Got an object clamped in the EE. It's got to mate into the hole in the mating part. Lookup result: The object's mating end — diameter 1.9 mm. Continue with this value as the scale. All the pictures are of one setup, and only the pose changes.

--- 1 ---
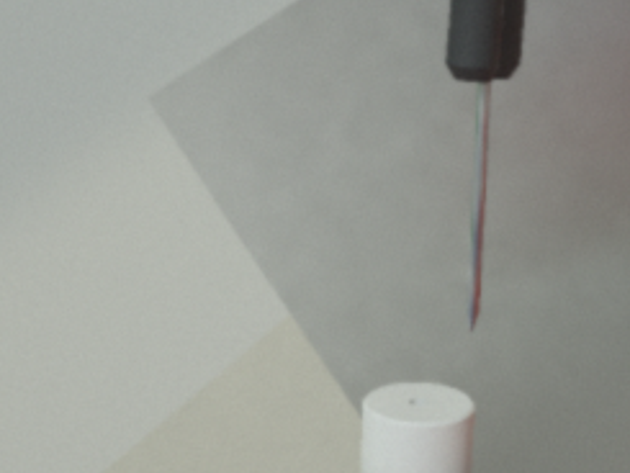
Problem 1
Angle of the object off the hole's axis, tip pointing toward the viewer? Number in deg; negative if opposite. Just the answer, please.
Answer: 2
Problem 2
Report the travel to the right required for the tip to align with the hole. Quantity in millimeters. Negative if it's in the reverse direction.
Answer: -7
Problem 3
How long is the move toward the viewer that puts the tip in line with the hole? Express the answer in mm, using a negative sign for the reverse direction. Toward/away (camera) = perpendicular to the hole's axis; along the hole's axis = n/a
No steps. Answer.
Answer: 1

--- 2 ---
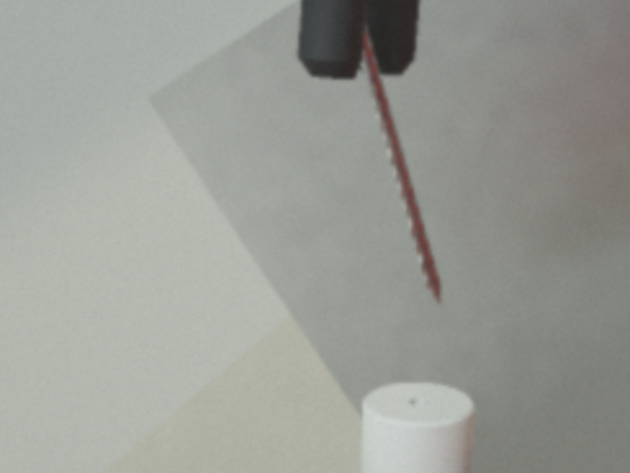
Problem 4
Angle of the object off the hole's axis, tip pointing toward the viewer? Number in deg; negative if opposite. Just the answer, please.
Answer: -20
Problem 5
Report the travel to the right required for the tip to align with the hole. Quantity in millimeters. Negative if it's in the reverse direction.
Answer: -2
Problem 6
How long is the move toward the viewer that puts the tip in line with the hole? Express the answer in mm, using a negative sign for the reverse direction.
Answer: -5

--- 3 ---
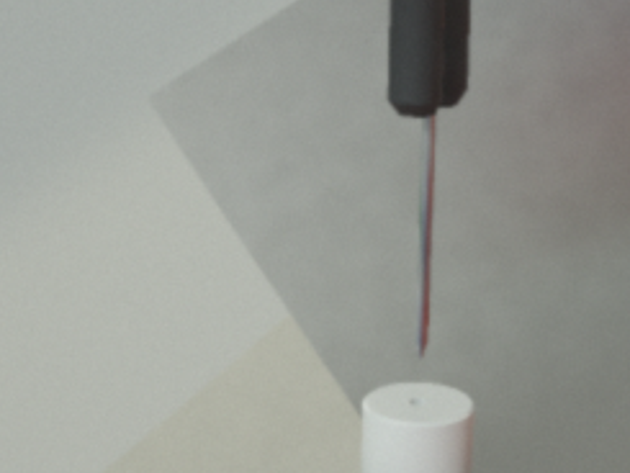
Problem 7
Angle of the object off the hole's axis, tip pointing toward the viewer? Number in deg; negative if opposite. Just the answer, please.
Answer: 0
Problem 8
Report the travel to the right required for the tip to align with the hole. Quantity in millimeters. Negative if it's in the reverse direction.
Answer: 0
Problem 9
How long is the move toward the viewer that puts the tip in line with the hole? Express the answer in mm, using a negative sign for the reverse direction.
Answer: 0

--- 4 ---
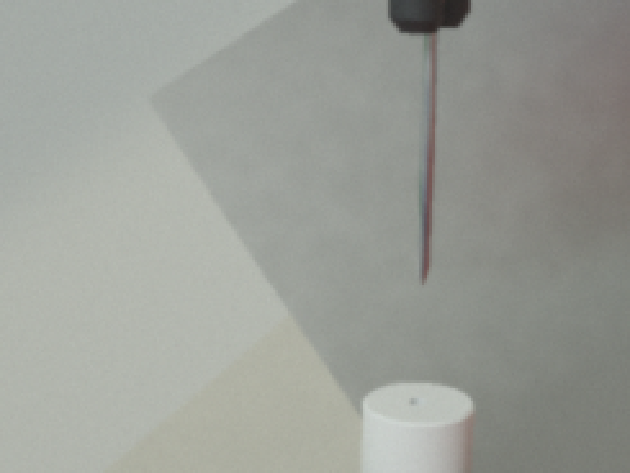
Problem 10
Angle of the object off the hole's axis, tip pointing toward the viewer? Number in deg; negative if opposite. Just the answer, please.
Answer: 0
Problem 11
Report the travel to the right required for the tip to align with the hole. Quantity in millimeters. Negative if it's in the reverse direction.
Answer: 0
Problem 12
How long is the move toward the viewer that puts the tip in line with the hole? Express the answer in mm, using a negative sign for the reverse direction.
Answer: 0
